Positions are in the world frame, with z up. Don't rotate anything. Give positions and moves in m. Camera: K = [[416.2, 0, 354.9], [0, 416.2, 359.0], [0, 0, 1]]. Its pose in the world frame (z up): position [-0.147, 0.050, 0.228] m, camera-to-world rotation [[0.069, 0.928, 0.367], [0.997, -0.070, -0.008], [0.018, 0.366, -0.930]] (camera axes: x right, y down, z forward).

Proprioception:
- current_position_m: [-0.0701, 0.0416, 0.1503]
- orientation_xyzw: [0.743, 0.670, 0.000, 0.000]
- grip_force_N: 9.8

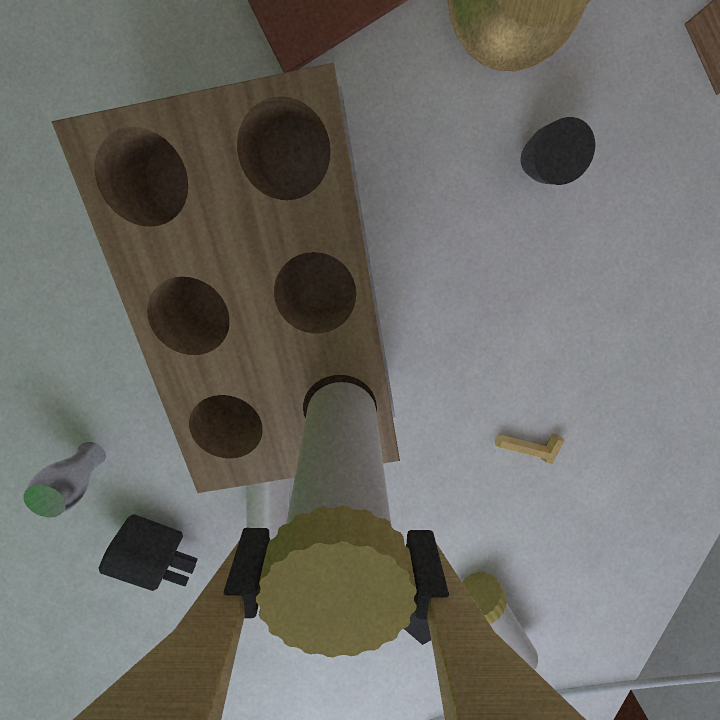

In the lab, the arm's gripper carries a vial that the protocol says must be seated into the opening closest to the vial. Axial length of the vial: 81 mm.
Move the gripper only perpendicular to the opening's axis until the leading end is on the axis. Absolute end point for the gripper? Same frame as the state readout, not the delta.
[-0.0706, 0.0409, 0.1503]
